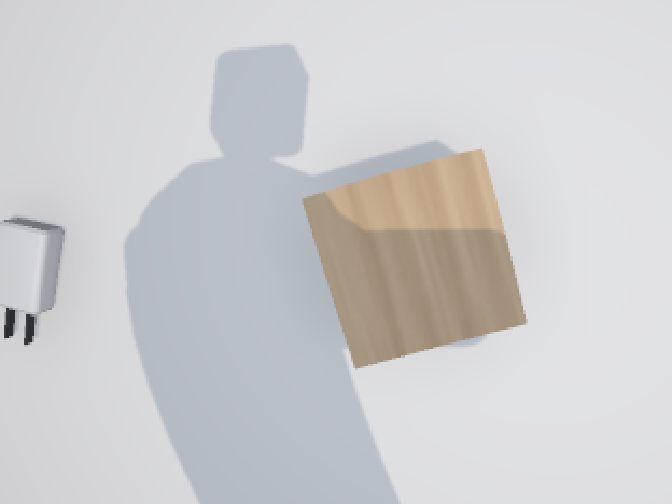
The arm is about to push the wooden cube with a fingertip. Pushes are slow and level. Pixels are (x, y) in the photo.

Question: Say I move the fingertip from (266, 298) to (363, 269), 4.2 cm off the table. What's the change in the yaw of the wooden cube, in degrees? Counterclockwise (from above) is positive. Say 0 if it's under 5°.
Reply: 0
